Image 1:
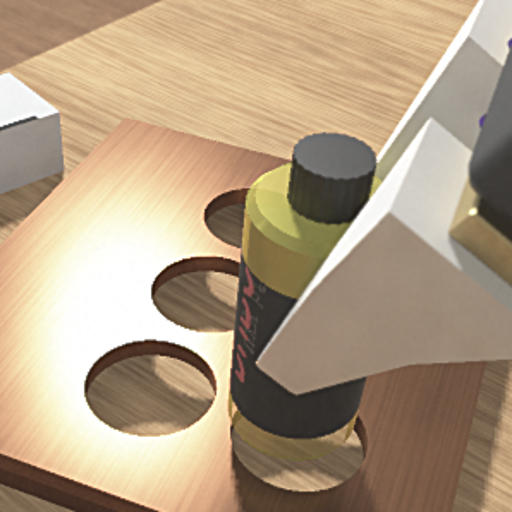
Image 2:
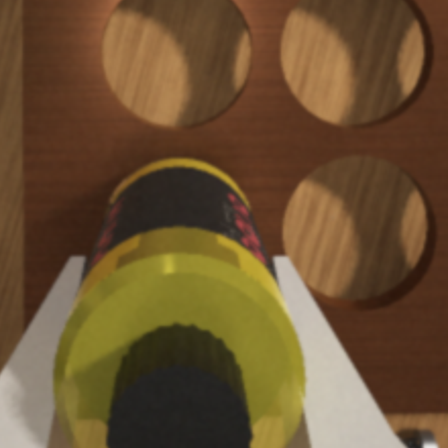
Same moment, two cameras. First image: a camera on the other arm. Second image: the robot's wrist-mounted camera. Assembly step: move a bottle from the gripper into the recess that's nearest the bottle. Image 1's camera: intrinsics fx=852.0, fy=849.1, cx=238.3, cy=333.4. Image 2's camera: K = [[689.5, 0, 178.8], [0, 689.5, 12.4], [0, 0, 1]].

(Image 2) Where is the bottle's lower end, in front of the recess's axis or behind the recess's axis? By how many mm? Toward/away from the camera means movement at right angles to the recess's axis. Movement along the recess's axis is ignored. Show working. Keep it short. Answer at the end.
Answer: Image 2: leading end at [179, 230], recess at [178, 235]
Image 1: leading end at [290, 413], recess at [298, 434]
Let g be the gap along the axis, d the offset away from image 2's camera, and s the offset to the right in image 2
s ≈ 0.3 mm
In image 2 it looks -1.1 mm out along the axis: 0.29 g + 0.96 d = -1.1
In image 1 it looks 5.5 mm out along the axis: 0.65 g - 0.11 d + 0.76 s = 5.5
Solving: g = 7.5 mm, d = -3.4 mm
=> 3.4 mm in front

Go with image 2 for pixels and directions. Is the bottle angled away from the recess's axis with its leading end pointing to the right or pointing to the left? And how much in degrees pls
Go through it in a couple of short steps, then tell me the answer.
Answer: Leading end at [179, 230]
50 mm back along its center line: [179, 315]
If it were straight, that would be at [182, 313]
The difference has a component of 3.5 px to the left
At about 5.66 px/mm, that's 3.5 / 5.66 = 0.6 mm
Its back end leans asin(0.6 / 50) = 1° that way, so its leading end points to the right
=> 1° right

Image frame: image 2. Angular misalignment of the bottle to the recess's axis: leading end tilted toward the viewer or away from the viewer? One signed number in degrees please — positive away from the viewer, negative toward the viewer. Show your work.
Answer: If it were straight, the bottle would be seen about 16° from end-on
It's seen about 17° from end-on
Its back end leans 17 - 16 = 1° away from the viewer, so its leading end points toward the viewer
=> -1
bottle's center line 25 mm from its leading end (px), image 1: [301, 352]
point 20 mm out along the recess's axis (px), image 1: [307, 388]
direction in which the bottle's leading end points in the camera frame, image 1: [-0.07, 0.71, 0.70]
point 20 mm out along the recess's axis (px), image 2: [179, 261]
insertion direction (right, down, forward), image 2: [-0.01, 0.02, 1.00]
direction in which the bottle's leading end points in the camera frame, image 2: [0.00, 0.02, 1.00]
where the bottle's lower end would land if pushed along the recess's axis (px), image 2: [178, 222]
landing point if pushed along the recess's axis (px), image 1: [287, 430]

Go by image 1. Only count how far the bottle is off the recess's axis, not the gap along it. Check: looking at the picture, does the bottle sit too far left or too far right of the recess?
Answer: Too far left

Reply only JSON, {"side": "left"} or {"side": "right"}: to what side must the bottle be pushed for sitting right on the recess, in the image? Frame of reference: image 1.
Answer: {"side": "right"}

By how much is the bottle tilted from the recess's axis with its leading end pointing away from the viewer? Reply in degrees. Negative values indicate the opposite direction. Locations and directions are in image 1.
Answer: 1
